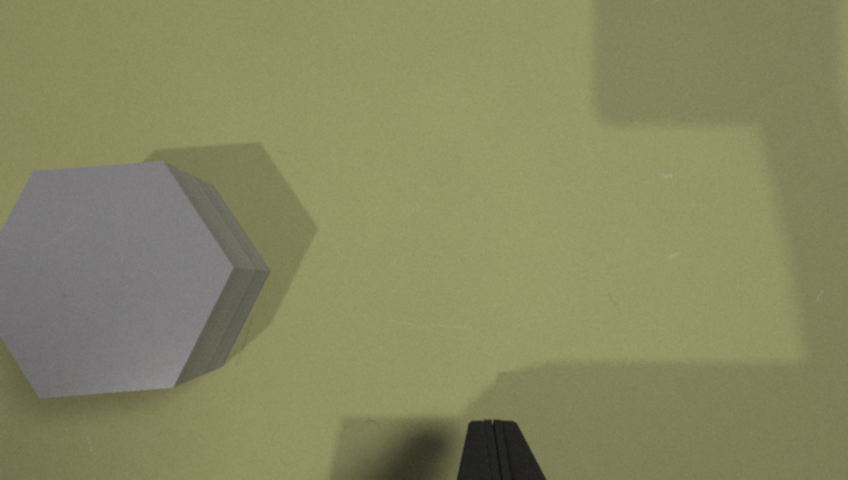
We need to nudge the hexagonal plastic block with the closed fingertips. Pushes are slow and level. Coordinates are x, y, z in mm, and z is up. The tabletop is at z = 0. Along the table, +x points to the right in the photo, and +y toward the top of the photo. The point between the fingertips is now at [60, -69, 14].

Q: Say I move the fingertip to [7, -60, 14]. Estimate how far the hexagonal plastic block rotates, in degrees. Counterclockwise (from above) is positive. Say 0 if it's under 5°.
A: -17

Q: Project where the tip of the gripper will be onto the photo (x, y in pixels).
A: [164, 375]
